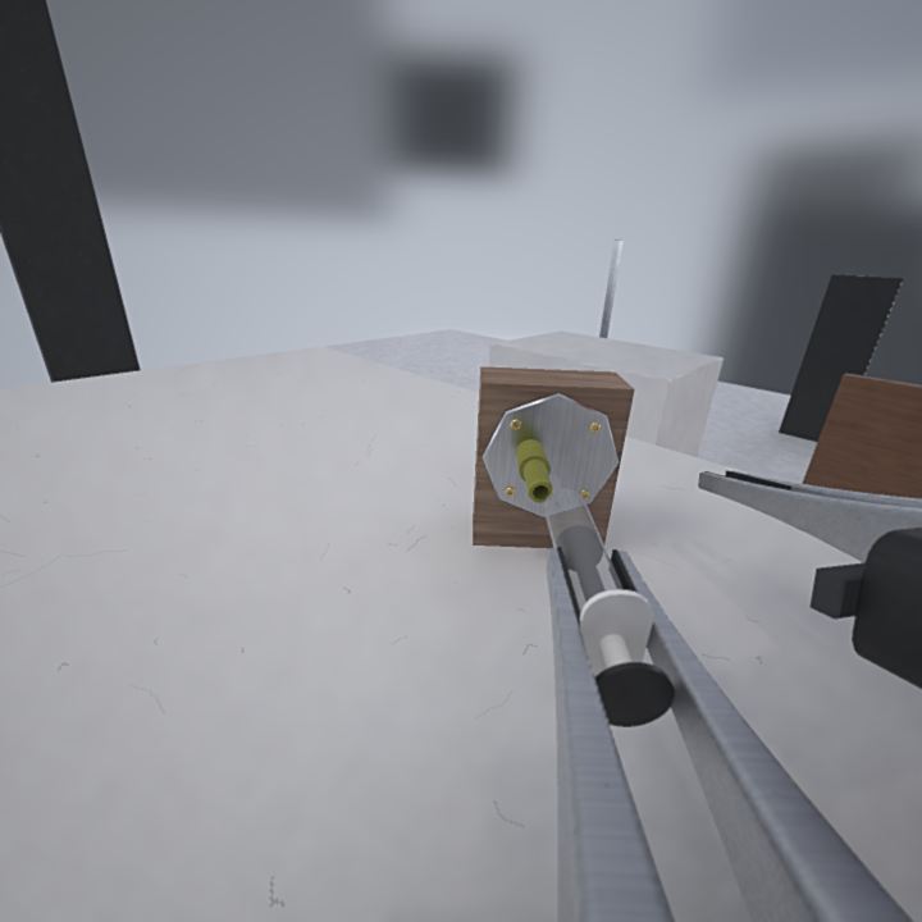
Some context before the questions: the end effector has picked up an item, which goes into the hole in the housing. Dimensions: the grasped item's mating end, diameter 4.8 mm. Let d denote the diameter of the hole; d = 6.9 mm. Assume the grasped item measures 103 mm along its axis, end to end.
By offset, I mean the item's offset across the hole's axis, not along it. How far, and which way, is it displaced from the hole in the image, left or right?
7.0 mm right
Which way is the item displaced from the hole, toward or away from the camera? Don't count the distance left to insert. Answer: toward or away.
toward
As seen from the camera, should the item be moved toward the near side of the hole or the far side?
far
